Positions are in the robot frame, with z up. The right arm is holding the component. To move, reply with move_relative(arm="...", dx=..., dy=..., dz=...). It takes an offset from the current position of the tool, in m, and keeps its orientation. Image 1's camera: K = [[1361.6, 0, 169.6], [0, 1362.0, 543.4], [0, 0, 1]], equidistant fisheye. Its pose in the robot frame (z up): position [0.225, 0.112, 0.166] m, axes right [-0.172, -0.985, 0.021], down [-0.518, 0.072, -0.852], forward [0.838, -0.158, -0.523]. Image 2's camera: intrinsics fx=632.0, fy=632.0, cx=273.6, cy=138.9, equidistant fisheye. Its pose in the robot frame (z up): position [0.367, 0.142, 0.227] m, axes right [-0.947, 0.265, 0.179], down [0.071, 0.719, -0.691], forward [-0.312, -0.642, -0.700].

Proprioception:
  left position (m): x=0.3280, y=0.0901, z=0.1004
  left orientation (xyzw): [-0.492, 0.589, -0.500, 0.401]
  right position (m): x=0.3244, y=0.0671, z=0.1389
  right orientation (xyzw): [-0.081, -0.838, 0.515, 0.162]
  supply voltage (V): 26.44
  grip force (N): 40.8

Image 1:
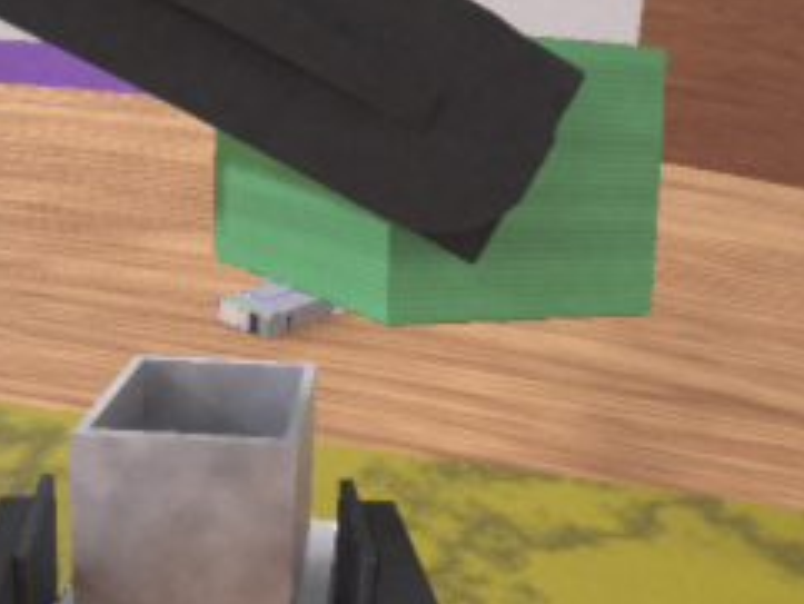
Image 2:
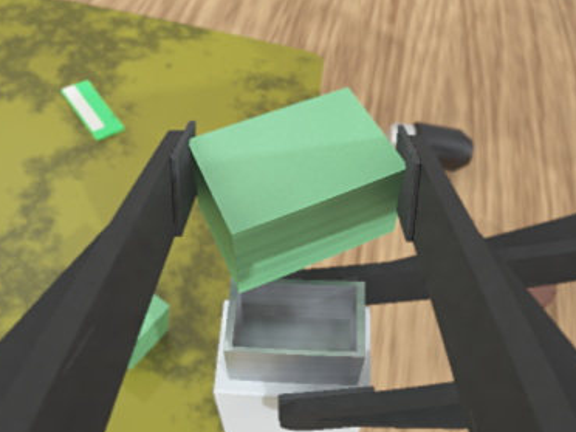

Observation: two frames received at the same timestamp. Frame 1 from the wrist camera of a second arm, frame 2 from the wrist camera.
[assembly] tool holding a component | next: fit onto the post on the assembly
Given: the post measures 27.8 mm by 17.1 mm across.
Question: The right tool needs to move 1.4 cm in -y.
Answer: move_relative(arm="right", dx=0.0000, dy=-0.0140, dz=0.0000)
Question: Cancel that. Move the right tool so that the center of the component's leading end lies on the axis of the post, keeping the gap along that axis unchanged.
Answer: move_relative(arm="right", dx=0.0044, dy=0.0164, dz=-0.0005)
